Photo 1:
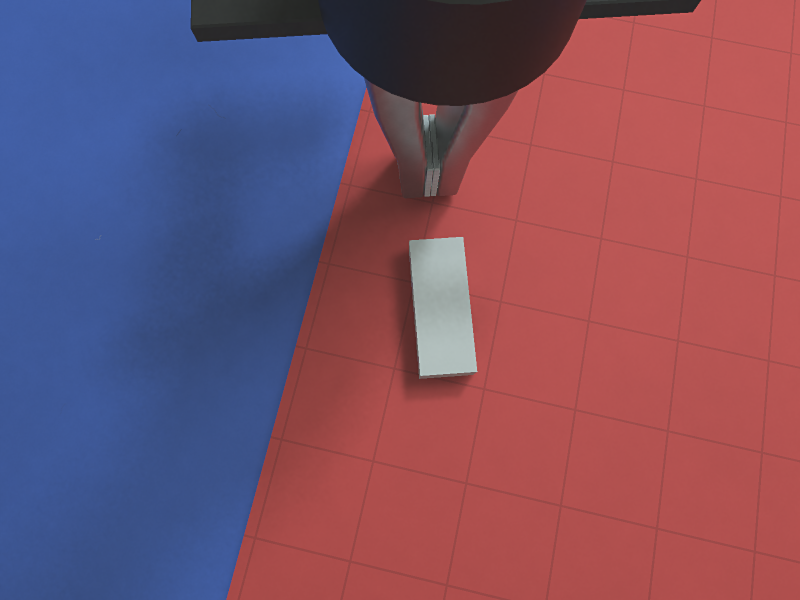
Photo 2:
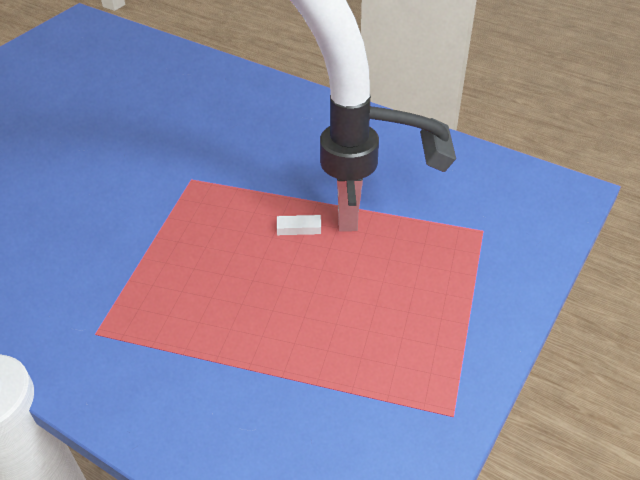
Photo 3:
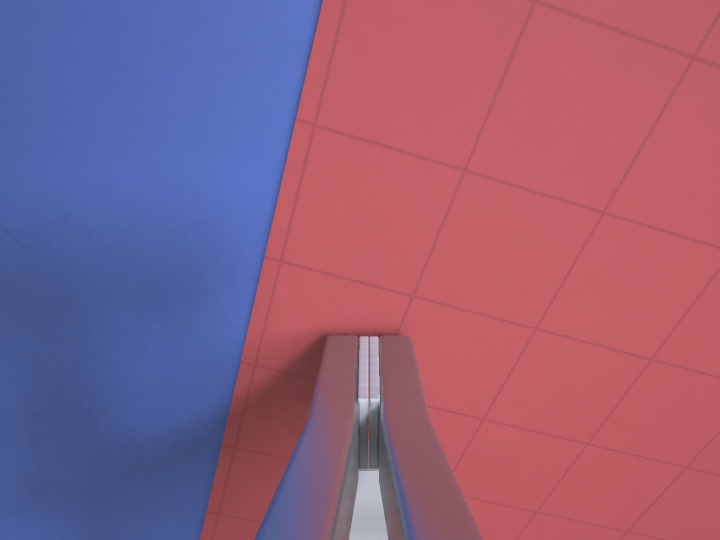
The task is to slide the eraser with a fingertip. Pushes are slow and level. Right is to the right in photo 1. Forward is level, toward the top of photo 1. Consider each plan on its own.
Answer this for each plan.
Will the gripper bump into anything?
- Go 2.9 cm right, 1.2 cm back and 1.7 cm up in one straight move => No.
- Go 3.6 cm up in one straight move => No.
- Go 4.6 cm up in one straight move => No.
